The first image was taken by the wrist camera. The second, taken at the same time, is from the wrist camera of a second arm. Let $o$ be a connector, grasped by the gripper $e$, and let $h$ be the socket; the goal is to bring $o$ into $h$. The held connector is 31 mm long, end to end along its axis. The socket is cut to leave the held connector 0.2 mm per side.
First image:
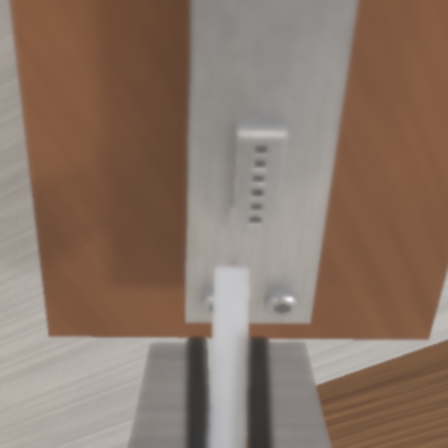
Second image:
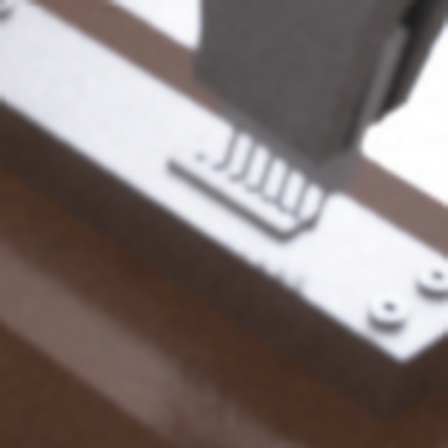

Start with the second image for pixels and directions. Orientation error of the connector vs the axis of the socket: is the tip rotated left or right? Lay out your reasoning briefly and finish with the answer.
Tip at x=268, y=198
10 mm back along its center line: x=289, y=136
If it were straight, that would be at x=281, y=127
The difference has a component of 9.2 px right
At about 9.3 px/mm, that's 9.2 / 9.3 = 1.0 mm
Its back end leans asin(1.0 / 10) = 6° that way, so its tip points left
Final answer: left
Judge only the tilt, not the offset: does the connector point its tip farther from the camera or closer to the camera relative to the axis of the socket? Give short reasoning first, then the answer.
Tip at x=268, y=198
10 mm back along its center line: x=289, y=136
If it were straight, that would be at x=281, y=127
The difference has a component of 6.7 px closer to the camera
At about 5.44 px/mm, that's 6.7 / 5.44 = 1.2 mm
Its back end leans asin(1.2 / 10) = 7° that way, so its tip points farther from the camera
Final answer: farther
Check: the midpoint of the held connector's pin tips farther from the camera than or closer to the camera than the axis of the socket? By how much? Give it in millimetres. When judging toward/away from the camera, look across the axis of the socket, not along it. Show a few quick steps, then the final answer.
The second image: tip at x=268, y=198, socket at x=241, y=183
The first image: tip at x=233, y=236, socket at x=258, y=187
Let g be the gap along the axis, d the offset away from the second image's camera, and s the offset to the right in the second image
s ≈ 3.2 mm
In the second image it looks -1.3 mm out along the axis: 0.8 g + 0.61 d = -1.3
In the first image it looks 5.5 mm out along the axis: 0.79 g - 0.32 d + 0.53 s = 5.5
Solving: g = 2.6 mm, d = -5.5 mm
Final answer: closer, 5.5 mm
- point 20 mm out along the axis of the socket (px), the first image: x=266, y=346
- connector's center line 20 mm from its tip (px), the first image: x=229, y=412
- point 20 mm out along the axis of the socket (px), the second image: x=266, y=39
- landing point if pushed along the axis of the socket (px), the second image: x=265, y=217
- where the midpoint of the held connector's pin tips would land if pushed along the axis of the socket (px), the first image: x=233, y=218
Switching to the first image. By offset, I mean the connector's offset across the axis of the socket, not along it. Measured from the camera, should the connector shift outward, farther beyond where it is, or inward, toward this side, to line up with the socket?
Inward
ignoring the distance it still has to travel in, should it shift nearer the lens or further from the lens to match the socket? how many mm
nearer the lens, 5.6 mm
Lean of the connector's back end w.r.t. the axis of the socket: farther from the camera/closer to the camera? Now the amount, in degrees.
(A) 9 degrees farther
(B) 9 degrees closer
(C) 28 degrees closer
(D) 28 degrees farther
A
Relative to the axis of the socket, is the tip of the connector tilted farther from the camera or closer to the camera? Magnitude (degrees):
closer, 9 degrees
